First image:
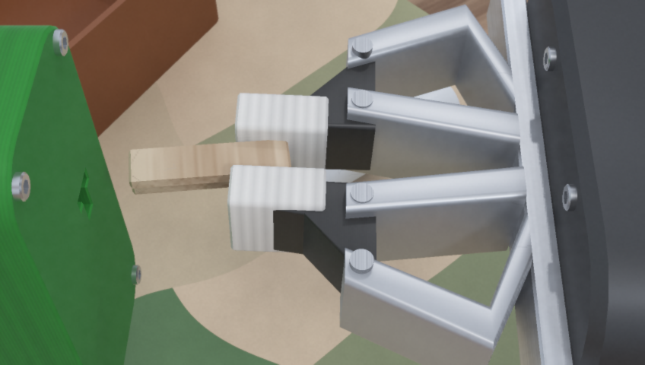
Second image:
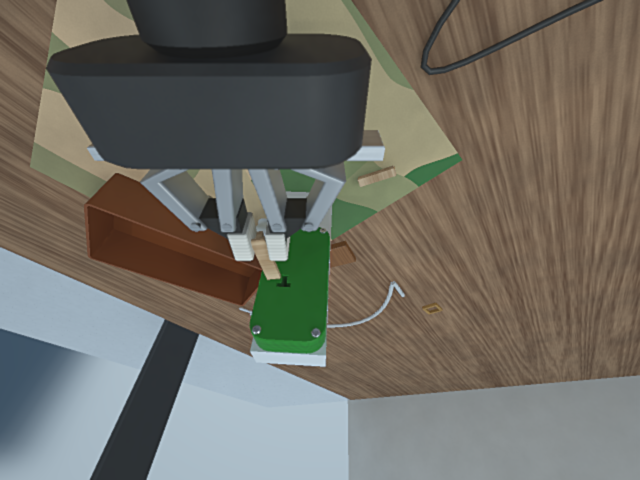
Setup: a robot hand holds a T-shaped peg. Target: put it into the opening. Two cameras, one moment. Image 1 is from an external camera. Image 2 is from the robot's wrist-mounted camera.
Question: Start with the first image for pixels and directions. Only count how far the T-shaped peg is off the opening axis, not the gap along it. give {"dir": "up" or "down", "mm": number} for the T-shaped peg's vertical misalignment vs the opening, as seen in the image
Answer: {"dir": "up", "mm": 4.4}
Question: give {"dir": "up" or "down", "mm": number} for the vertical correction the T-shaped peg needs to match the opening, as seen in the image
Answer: {"dir": "down", "mm": 4.4}
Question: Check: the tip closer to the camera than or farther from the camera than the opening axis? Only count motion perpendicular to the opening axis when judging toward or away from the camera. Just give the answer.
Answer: farther
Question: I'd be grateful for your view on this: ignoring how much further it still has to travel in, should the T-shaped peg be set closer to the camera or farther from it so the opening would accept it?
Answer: closer
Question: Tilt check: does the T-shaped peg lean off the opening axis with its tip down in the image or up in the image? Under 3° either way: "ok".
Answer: down
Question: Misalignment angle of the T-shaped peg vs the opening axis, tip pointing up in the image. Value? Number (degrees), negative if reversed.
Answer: -5
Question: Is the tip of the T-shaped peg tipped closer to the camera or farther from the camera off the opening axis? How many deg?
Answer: closer, 9°
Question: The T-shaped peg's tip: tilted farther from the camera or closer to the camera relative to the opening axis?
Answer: closer
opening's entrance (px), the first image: (86, 198)
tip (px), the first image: (130, 177)
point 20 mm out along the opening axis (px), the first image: (184, 199)
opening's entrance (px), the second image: (284, 280)
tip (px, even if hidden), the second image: (274, 274)
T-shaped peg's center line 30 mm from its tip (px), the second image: (259, 239)
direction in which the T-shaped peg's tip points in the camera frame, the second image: [0.16, 0.72, 0.68]
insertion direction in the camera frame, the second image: [0.00, 0.67, 0.75]
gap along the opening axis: 8.5 mm
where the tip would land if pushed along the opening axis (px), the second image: (276, 281)
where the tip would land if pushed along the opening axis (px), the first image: (89, 177)
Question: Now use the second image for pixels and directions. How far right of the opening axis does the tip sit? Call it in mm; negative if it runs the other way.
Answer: -4.9
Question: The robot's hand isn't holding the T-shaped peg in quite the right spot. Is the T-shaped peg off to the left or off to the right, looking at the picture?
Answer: It's off to the left.
